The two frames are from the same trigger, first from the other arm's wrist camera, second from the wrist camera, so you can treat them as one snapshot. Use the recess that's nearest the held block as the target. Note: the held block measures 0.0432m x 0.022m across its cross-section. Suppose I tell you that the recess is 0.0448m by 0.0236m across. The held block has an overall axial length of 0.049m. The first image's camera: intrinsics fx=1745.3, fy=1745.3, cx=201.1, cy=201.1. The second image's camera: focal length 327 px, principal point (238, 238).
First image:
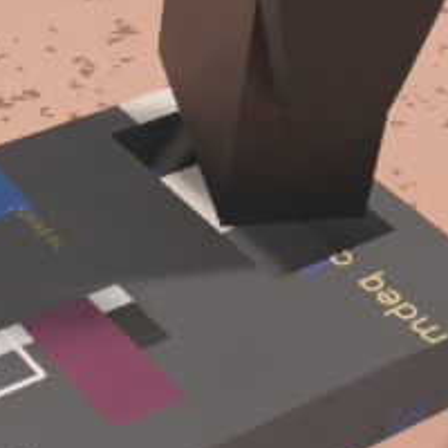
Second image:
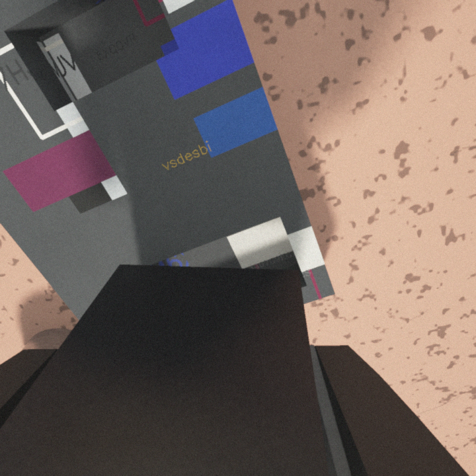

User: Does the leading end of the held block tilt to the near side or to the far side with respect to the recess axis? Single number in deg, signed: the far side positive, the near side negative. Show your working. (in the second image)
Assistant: If it were straight, the held block would be seen about 38° from end-on
It's seen about 41° from end-on
Its tail end leans 41 - 38 = 3° to the far side, so its leading end points to the near side
So: -3
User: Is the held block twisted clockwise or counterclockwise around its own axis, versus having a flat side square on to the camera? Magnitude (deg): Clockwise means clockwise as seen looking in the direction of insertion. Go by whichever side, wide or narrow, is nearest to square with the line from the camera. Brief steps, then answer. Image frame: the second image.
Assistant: Across its leading end, its midline runs from (127, 299) to (295, 306)
Square to the camera, that would run from (126, 283) to (291, 322)
So it's rolled about 14° counterclockwise
So: 14 degrees counterclockwise
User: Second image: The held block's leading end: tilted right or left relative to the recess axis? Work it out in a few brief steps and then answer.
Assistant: Leading end at (210, 303)
30 mm back along its center line: (183, 414)
If it were straight, that would be at (197, 411)
The difference has a component of 13.7 px left
At about 5.77 px/mm, that's 13.7 / 5.77 = 2.4 mm
Its tail end leans asin(2.4 / 30) = 5° that way, so its leading end points right
So: Right
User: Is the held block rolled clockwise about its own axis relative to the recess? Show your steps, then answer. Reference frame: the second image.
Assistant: Across its leading end, its midline runs from (127, 299) to (295, 306)
Matched to the recess, that would run from (138, 323) to (291, 280)
So it's rolled about 22° clockwise
So: Yes
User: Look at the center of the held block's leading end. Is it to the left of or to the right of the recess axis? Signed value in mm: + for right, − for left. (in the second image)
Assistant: -1.9
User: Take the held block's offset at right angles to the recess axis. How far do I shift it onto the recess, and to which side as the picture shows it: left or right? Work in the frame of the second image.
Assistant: 1.9 mm to the right
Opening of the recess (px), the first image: (248, 180)
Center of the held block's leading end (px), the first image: (256, 130)
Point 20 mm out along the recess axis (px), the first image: (257, 74)
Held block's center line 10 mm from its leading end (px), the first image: (264, 78)
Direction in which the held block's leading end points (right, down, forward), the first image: [-0.11, 0.76, 0.65]
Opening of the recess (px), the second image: (219, 279)
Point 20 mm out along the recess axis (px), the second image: (215, 327)
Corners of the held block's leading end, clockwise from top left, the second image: (119, 264), (298, 270), (292, 338), (134, 331)
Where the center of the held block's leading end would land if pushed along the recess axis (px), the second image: (212, 279)
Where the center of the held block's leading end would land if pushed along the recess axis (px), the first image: (251, 187)
